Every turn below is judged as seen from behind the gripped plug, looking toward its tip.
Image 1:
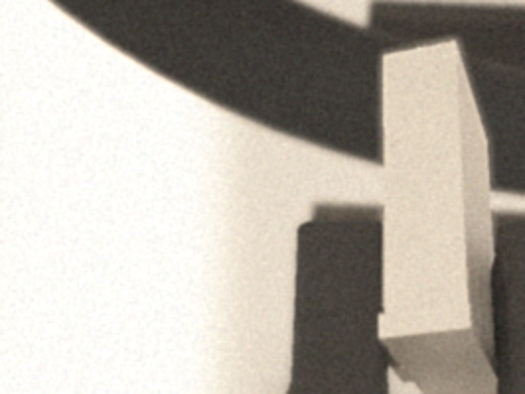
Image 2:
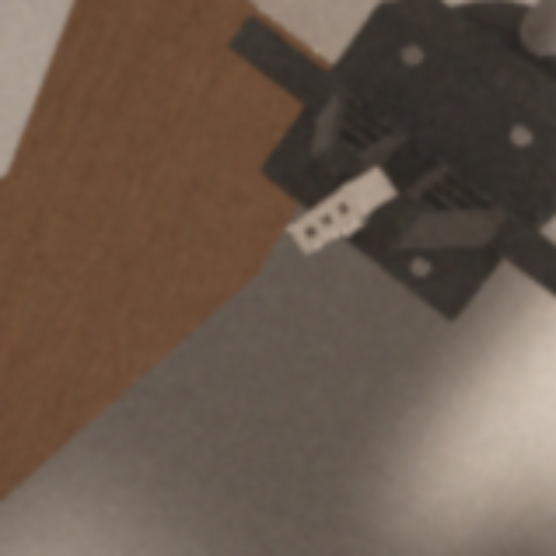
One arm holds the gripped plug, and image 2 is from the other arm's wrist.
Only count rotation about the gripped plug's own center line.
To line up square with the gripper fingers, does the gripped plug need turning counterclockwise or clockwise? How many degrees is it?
clockwise, 17°
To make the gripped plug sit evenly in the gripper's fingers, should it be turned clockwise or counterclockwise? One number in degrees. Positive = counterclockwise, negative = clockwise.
-17
